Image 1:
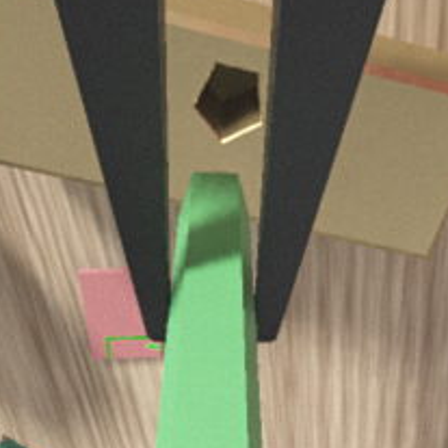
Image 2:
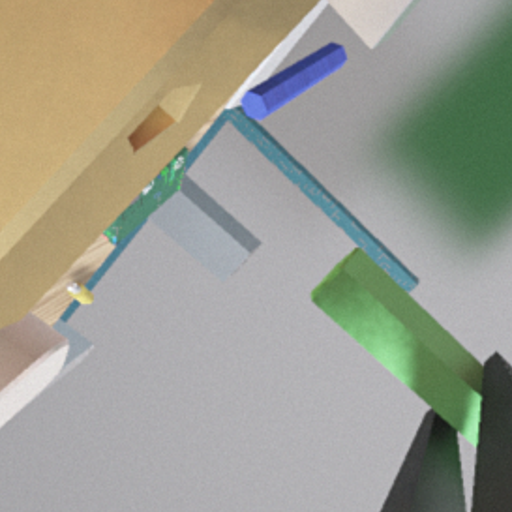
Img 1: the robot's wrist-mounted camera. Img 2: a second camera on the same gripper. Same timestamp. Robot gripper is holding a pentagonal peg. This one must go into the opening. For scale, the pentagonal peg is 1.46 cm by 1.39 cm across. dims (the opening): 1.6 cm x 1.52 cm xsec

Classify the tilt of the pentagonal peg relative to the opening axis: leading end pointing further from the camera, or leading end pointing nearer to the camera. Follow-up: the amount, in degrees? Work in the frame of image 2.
0.0°
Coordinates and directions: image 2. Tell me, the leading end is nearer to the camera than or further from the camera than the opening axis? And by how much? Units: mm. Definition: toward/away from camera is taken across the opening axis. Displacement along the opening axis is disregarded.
further, 8.7 mm
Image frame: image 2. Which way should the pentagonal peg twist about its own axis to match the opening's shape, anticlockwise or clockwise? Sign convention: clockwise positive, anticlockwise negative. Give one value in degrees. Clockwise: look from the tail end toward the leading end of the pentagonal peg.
11.7
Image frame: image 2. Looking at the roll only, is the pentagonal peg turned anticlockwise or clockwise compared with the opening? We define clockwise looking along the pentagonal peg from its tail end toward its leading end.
anticlockwise
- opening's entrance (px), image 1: (230, 102)
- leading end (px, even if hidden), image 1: (214, 203)
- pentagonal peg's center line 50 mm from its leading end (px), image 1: (211, 333)
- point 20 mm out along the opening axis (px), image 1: (230, 132)
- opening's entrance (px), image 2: (163, 118)
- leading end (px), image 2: (330, 273)
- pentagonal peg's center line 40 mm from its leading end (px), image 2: (470, 402)
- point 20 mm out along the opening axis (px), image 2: (261, 208)
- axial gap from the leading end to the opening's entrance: 36.5 mm
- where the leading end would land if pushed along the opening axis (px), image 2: (173, 128)
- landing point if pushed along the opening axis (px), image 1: (216, 141)
